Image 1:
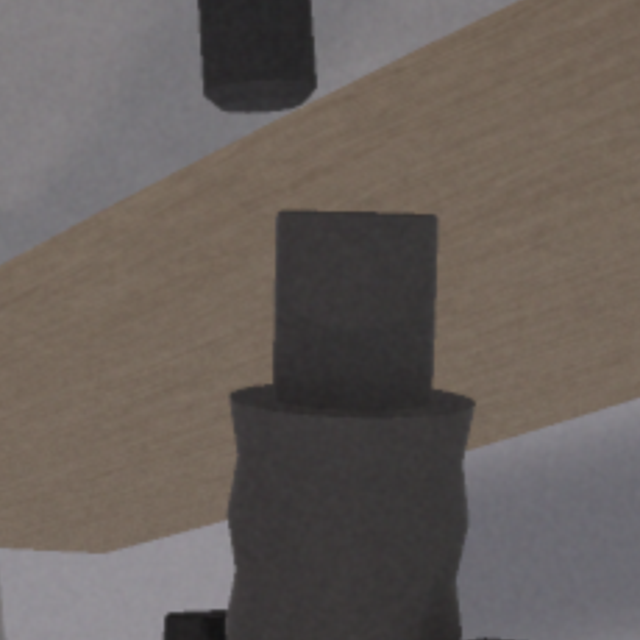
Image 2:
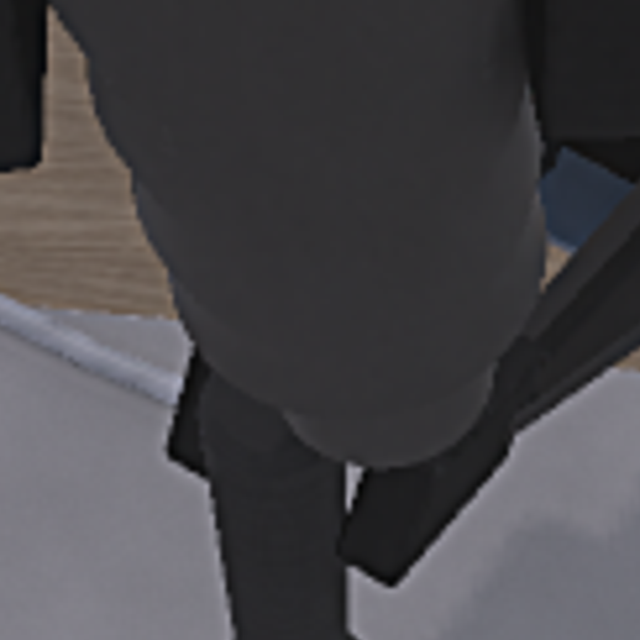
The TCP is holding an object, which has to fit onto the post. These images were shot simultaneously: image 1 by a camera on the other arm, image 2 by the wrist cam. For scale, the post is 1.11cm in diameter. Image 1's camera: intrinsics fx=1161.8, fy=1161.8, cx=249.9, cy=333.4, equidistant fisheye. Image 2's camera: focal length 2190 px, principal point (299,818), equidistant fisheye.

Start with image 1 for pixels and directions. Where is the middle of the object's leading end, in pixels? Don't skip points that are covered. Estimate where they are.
(357,212)
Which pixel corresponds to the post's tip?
(261,106)
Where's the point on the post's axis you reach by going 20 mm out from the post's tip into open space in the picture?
(274,311)
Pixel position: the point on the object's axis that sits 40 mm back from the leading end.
(343,619)
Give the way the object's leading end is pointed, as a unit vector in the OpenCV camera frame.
[0.02, -1.00, -0.09]
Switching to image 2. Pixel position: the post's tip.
(270,401)
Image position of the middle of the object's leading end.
(383,368)
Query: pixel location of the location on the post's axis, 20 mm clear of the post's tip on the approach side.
(259,274)
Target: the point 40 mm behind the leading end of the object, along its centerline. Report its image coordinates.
(310,47)
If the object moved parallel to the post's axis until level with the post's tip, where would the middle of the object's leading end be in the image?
(382,434)
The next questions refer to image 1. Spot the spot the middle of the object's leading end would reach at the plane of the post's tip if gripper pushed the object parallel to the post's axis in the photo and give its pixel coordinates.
(349,97)
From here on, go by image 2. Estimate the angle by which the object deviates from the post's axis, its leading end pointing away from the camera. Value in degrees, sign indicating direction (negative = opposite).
0
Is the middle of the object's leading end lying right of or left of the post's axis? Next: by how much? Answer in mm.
Right, 8.2 mm
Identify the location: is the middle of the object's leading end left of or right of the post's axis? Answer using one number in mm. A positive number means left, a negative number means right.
-8.2
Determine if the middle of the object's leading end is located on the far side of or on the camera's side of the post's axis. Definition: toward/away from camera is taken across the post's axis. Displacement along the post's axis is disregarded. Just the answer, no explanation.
Camera's side
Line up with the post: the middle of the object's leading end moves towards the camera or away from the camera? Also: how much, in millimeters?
Away, 2.9 mm
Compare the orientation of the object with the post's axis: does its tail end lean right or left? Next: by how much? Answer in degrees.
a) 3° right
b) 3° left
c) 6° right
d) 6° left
d
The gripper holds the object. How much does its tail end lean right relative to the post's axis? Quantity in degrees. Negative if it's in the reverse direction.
-6
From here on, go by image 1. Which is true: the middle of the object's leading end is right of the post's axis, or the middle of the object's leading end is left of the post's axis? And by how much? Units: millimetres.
Right, 8.5 mm
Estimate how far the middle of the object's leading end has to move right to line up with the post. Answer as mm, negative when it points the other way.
-8.5
